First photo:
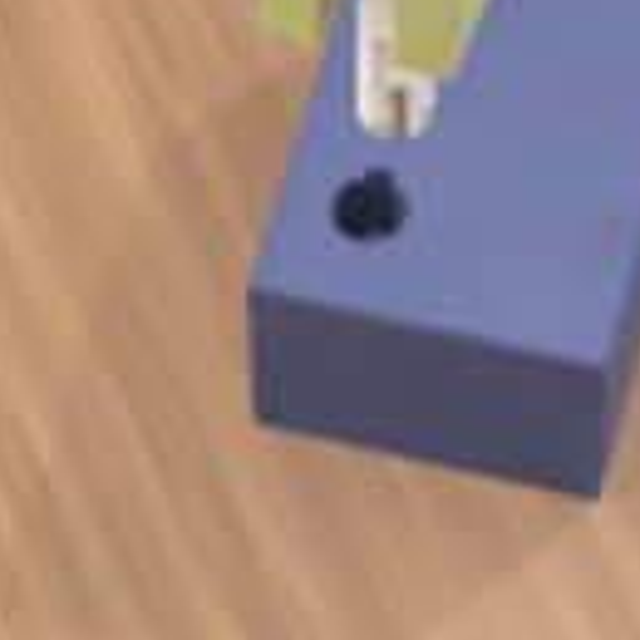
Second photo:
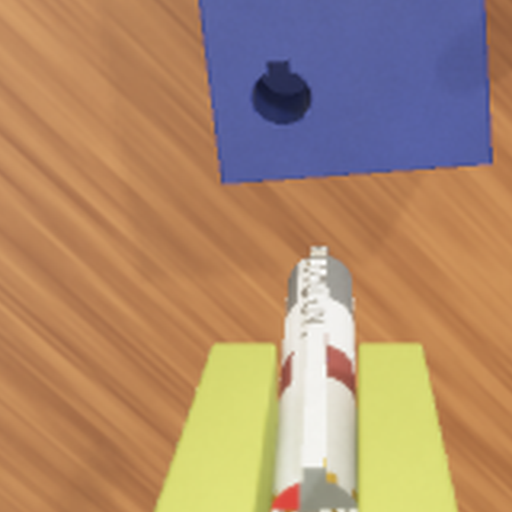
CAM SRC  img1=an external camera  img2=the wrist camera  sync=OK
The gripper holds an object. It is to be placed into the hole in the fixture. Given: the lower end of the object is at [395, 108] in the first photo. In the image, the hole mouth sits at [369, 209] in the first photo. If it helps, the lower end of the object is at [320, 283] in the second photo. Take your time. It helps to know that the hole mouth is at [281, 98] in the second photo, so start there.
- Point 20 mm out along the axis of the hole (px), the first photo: [367, 111]
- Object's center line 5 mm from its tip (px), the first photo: [396, 82]
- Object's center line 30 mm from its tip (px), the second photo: [316, 441]
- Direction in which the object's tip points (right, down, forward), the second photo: [-0.02, -0.30, 0.95]
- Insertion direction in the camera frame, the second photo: [0.00, -0.30, 0.95]
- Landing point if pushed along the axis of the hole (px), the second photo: [327, 158]
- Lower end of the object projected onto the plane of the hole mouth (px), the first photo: [396, 295]
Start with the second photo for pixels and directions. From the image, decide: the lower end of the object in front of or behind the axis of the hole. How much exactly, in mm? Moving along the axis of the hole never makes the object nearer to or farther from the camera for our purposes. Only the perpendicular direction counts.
Behind, 9.2 mm
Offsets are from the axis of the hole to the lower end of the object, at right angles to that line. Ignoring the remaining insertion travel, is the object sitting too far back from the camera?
Yes.
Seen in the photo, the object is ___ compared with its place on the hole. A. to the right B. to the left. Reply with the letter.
A
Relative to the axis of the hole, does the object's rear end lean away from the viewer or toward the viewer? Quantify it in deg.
0°
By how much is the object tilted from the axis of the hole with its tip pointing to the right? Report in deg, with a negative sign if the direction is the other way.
-1
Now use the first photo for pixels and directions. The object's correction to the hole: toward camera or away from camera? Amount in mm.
Away from camera, 11.8 mm.
